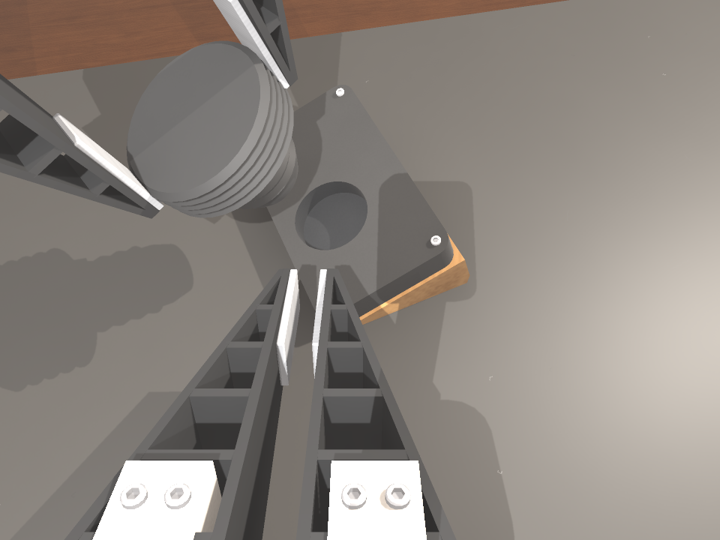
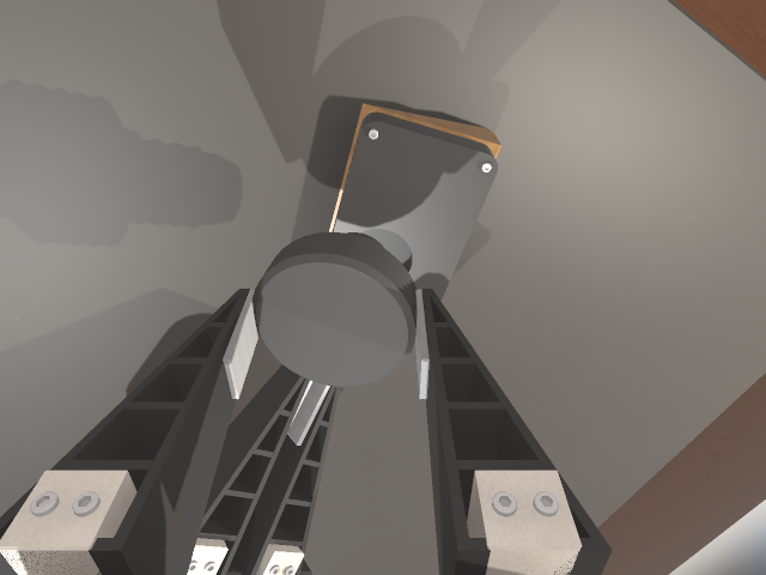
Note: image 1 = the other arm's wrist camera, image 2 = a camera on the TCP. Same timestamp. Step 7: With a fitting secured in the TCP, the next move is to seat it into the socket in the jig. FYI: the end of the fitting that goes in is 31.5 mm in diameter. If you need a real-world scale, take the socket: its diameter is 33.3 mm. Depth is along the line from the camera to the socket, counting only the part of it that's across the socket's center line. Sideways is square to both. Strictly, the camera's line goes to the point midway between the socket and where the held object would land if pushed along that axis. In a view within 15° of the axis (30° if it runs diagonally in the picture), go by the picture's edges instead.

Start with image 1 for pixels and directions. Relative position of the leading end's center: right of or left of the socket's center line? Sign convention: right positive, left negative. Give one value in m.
-0.0100

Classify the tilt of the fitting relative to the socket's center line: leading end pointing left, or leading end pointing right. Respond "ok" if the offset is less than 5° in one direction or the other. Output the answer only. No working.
Right

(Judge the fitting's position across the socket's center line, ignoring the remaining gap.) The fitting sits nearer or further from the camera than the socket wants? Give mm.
Further, 14.3 mm.

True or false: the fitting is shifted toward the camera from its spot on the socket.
False
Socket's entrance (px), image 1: (330, 214)
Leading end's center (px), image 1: (269, 176)
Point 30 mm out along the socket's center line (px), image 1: (303, 178)
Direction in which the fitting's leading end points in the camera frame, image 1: [0.40, 0.26, 0.88]
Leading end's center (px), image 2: (357, 260)
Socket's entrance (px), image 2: (377, 259)
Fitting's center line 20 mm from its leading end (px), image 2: (347, 286)
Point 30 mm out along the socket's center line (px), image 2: (377, 295)
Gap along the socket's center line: 0.0268 m
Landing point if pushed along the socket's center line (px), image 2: (360, 230)
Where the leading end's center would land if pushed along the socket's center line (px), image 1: (296, 208)
